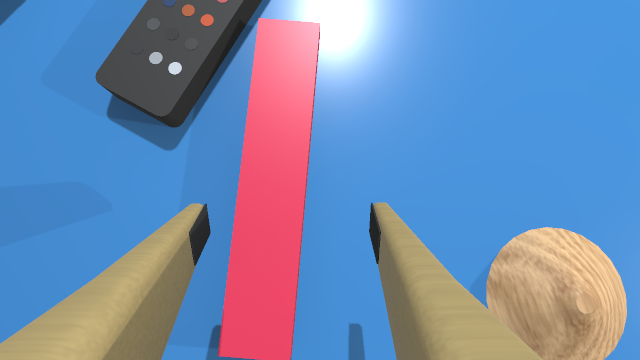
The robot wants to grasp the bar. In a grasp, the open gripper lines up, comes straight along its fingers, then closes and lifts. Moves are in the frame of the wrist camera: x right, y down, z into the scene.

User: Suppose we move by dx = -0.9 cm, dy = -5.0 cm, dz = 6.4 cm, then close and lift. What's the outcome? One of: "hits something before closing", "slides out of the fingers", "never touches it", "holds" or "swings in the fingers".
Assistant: holds

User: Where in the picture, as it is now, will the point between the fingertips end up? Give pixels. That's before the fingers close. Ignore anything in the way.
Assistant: [281, 113]

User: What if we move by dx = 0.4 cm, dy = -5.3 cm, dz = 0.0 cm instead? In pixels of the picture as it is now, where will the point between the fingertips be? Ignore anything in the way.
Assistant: [300, 74]

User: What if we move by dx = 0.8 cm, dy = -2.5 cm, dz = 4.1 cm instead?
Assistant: [312, 156]

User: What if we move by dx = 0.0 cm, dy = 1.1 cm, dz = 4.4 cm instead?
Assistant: [296, 231]

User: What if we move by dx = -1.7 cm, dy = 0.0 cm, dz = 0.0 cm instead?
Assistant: [243, 217]

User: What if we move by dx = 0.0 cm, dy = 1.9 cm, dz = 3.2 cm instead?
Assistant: [294, 252]

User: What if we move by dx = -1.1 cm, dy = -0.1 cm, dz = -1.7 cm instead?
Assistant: [250, 219]

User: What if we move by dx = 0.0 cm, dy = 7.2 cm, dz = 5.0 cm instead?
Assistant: [297, 351]
